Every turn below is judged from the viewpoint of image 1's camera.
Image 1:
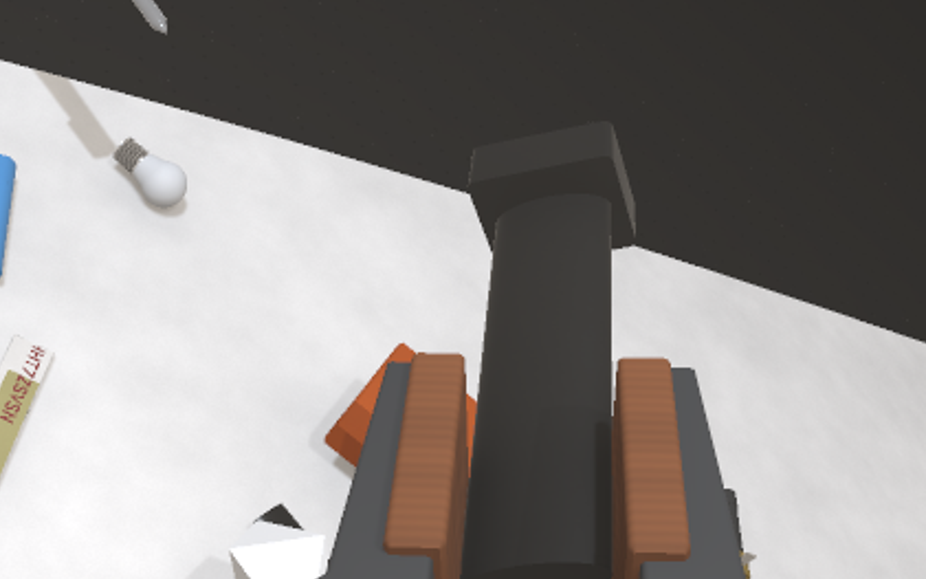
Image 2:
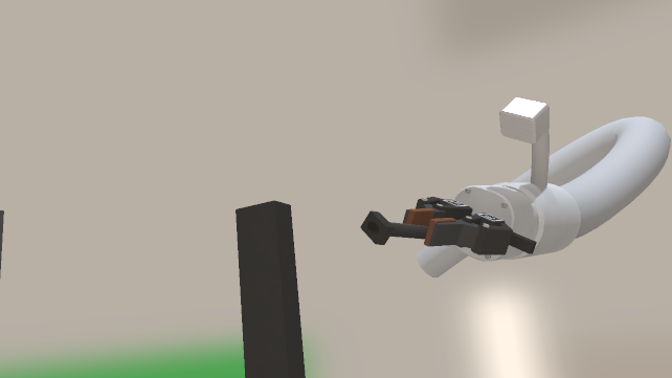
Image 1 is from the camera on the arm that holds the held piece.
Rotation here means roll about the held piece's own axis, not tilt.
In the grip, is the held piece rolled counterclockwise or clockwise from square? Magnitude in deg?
Counterclockwise, 16°
